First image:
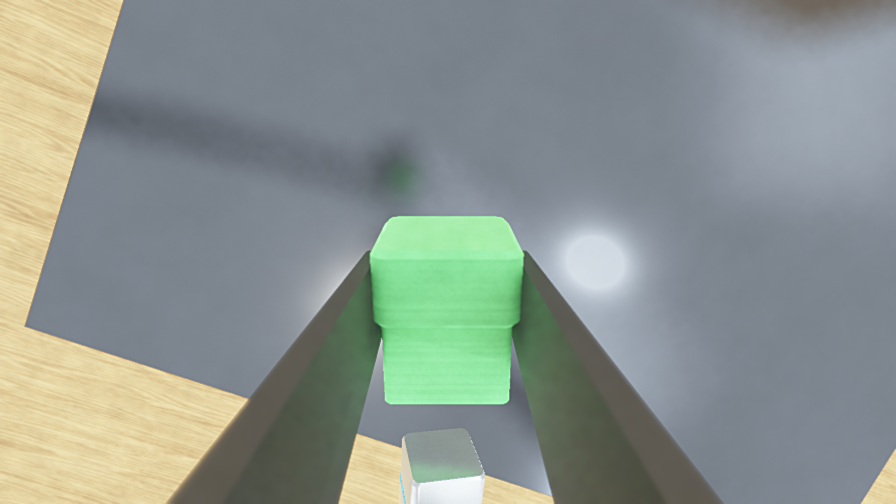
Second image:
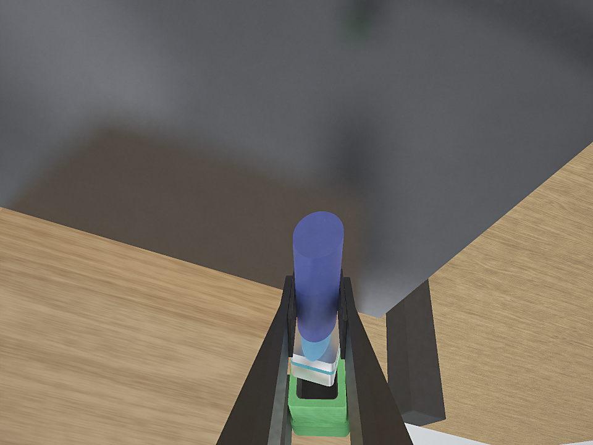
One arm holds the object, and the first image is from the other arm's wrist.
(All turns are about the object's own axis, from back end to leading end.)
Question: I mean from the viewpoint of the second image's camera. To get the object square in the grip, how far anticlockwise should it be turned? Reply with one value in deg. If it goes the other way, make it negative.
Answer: 13
